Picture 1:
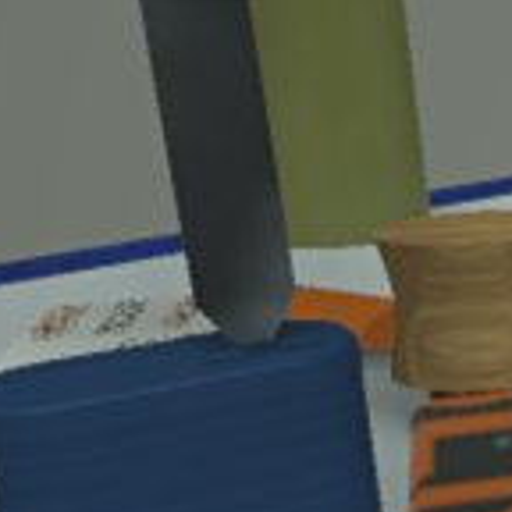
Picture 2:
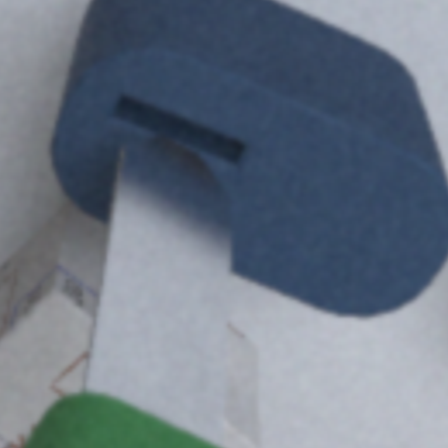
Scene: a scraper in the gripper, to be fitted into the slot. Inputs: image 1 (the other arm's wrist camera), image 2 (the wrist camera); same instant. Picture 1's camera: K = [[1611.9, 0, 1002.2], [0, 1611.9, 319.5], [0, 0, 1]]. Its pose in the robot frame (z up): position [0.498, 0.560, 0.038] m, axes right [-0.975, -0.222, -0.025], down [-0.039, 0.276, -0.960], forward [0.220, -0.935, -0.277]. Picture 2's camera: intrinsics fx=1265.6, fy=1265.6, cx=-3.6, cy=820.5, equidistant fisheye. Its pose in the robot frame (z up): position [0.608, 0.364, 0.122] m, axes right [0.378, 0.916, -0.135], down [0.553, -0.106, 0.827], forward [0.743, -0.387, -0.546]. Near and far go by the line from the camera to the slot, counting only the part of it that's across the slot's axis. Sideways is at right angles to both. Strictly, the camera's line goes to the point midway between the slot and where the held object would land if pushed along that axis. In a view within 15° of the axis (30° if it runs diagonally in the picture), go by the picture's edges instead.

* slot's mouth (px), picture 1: (261, 349)
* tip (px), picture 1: (253, 342)
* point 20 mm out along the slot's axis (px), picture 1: (243, 232)
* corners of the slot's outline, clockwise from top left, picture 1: (200, 358), (315, 337), (321, 341), (205, 362)
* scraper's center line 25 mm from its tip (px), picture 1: (228, 194)
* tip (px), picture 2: (179, 146)
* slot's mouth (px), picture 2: (179, 132)
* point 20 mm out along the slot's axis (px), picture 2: (175, 199)
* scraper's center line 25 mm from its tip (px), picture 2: (170, 243)
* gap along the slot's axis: 1 mm
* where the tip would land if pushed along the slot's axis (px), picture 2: (180, 143)
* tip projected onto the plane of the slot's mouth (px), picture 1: (254, 348)

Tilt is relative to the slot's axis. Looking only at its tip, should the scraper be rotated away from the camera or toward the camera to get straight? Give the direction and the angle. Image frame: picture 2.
Away from the camera, 2.9°

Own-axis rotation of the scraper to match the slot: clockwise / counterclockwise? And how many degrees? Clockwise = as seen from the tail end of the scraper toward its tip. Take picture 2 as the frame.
6.5 degrees counterclockwise

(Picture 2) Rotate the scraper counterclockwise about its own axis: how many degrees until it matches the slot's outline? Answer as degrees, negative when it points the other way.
+6.5
